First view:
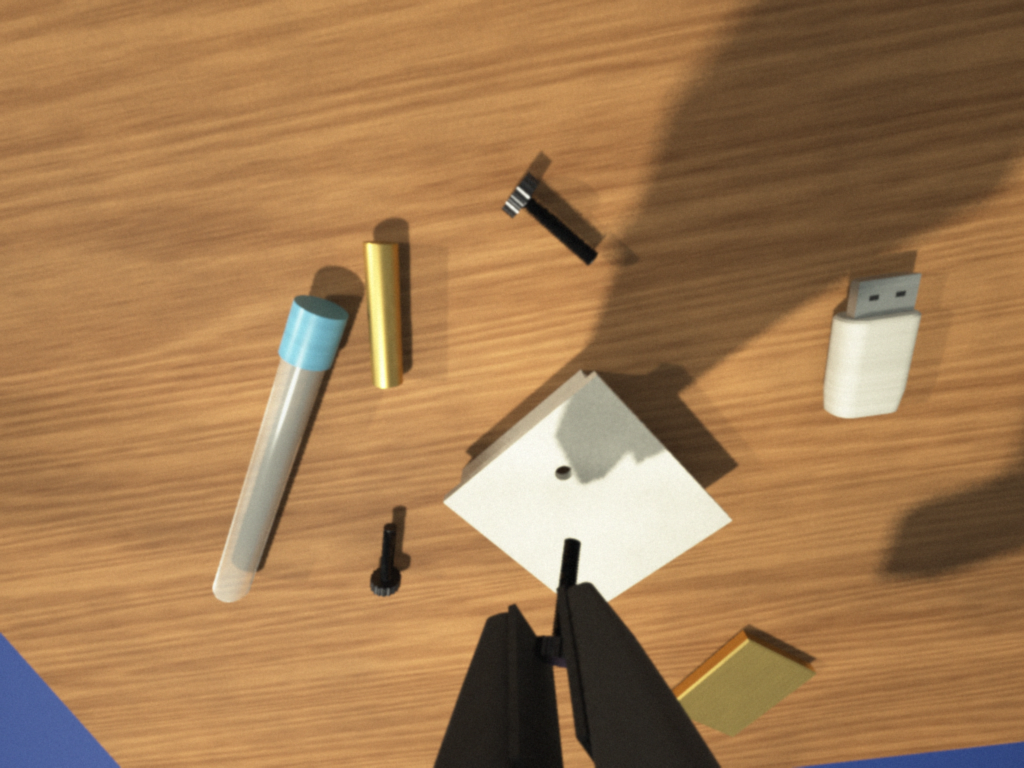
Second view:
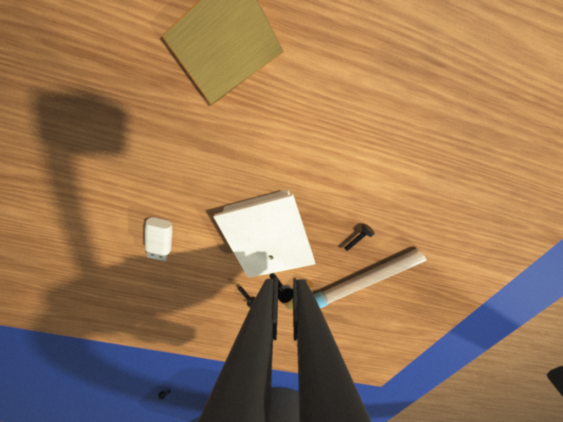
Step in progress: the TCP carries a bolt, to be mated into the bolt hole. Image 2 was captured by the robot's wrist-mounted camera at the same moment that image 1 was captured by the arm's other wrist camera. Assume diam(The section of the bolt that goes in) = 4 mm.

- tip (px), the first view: (572, 541)

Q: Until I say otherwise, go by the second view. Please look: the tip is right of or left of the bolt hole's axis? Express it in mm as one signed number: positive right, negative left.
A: 1.9
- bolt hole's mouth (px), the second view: (270, 257)
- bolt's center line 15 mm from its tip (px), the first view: (564, 614)

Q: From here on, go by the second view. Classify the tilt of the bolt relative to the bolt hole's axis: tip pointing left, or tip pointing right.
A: left

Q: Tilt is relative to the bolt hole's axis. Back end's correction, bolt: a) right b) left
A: b
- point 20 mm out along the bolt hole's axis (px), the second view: (268, 279)

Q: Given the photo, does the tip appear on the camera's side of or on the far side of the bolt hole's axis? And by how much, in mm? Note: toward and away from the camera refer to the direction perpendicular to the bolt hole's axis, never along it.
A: 3.9 mm to the camera's side

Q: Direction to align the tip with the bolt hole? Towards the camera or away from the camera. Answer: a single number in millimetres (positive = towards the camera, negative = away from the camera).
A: -3.9
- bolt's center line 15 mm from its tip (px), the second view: (280, 287)
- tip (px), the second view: (272, 275)
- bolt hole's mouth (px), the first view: (563, 473)
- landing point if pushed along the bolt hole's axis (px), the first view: (561, 487)
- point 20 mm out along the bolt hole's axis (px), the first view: (575, 525)

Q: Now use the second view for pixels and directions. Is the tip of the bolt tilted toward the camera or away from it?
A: away

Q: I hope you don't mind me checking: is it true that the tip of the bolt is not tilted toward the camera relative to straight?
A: Yes
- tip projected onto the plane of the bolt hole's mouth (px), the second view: (273, 253)
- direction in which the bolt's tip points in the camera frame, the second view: [-0.37, -0.24, 0.90]

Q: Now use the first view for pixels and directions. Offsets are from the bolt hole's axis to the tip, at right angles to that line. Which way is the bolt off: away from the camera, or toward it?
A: away

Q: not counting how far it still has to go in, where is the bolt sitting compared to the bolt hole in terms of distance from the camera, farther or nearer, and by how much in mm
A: farther, 4.2 mm
